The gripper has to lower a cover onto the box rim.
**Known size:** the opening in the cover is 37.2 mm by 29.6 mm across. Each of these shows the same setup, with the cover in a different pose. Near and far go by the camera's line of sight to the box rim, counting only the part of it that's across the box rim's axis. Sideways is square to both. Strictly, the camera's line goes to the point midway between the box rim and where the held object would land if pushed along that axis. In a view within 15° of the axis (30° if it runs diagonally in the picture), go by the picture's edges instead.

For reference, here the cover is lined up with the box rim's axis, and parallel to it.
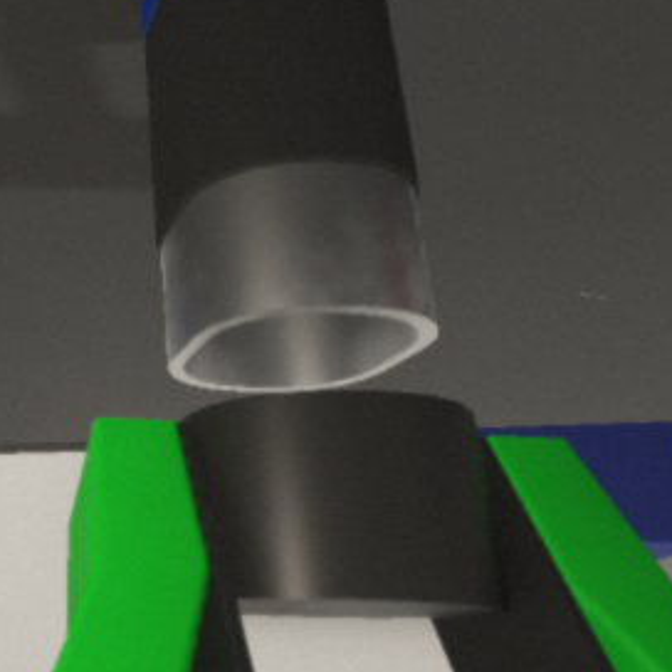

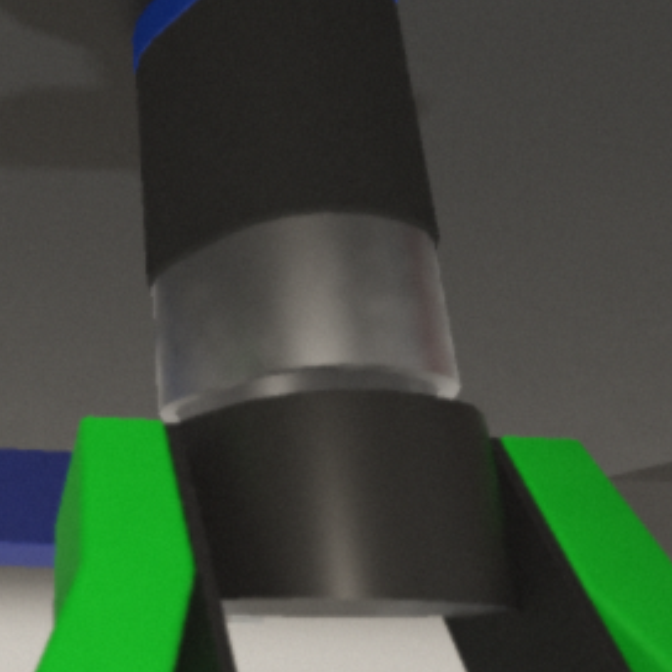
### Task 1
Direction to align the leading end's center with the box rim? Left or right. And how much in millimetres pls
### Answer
0.1 mm right
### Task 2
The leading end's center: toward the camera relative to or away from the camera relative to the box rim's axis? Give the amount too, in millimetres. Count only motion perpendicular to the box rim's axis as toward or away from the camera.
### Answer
0.0 mm
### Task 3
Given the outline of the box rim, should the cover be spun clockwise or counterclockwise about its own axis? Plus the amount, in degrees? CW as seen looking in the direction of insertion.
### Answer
2° clockwise
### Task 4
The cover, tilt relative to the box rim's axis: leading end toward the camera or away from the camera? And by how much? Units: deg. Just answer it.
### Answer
0°
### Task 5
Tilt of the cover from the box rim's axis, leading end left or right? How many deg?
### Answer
0°
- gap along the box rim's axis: 3.3 mm

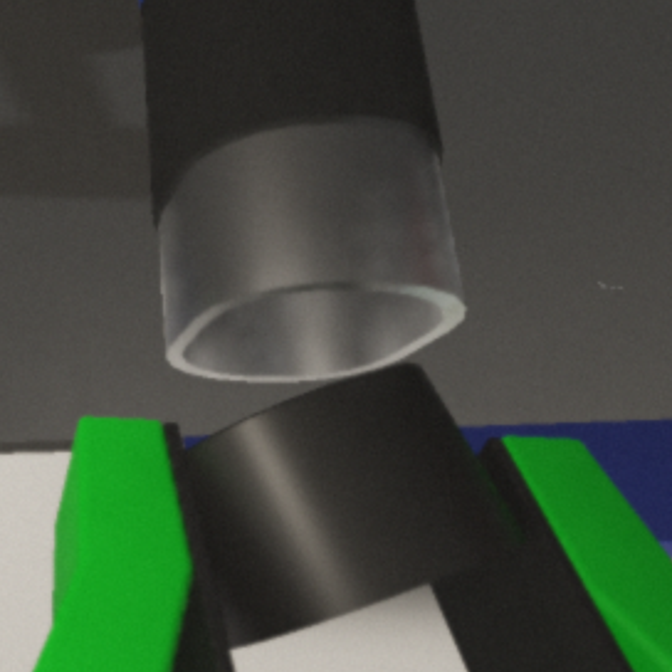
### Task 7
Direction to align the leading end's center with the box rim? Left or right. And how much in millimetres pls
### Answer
4.8 mm right
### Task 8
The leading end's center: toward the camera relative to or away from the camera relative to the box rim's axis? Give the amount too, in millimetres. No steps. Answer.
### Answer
10.1 mm away
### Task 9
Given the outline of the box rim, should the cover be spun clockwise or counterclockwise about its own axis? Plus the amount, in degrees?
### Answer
0°
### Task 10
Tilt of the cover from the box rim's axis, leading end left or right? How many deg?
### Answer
21° left
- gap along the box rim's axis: 8.6 mm

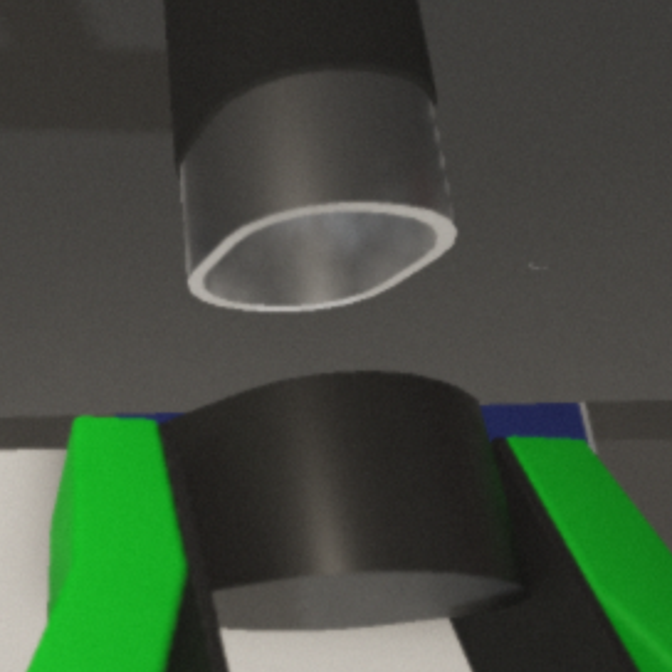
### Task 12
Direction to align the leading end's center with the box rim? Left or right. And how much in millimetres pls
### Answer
3.9 mm right
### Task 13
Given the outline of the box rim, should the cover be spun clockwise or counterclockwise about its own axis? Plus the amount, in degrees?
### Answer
26° counterclockwise
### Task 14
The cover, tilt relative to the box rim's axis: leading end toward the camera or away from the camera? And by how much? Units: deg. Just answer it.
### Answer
6° away
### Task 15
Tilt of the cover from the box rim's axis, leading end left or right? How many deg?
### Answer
3° left
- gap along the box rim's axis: 22.1 mm

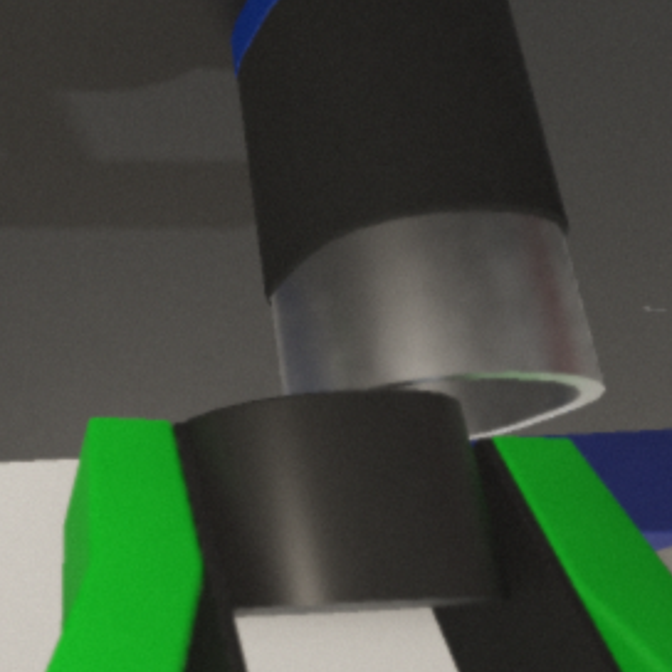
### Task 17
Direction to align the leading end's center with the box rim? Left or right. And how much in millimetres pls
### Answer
15.1 mm right
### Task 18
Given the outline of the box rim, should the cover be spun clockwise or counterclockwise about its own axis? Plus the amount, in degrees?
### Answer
4° clockwise
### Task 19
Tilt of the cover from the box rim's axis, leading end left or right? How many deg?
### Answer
3° left
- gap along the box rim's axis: 1.0 mm

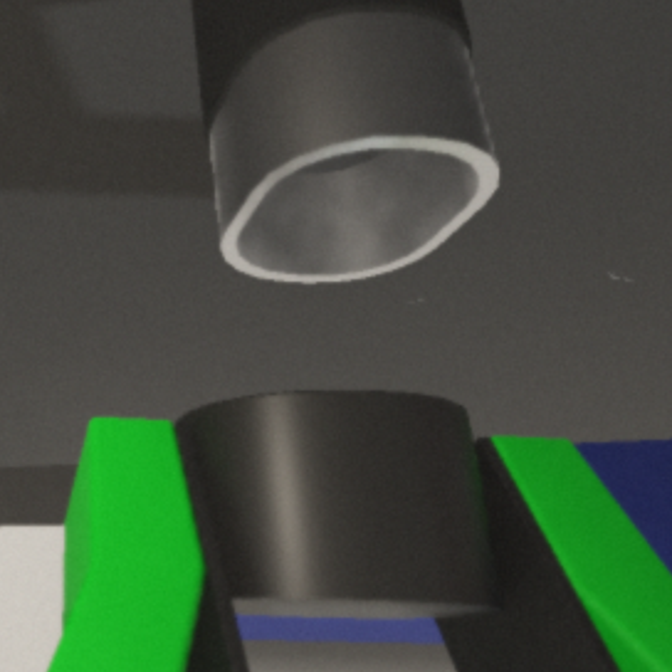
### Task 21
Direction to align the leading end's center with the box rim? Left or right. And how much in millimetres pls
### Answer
9.0 mm right
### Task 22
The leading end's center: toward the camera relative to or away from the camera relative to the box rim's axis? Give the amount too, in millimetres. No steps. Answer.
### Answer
5.6 mm away
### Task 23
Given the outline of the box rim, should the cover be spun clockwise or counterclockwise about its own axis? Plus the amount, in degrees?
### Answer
7° clockwise
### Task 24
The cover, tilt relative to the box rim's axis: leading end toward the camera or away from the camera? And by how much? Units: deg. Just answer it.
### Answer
4° toward
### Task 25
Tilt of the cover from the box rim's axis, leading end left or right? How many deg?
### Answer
1° right
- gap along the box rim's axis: 25.2 mm
